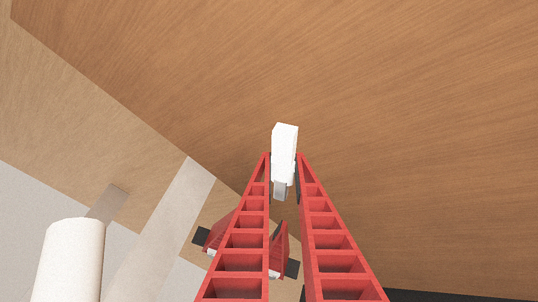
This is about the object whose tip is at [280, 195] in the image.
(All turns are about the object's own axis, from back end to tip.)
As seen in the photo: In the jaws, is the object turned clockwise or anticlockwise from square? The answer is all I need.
clockwise
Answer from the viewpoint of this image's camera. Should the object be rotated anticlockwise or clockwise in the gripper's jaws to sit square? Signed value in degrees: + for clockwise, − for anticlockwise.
-20
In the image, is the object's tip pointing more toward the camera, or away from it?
away
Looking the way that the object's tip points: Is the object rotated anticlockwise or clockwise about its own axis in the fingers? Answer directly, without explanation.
clockwise
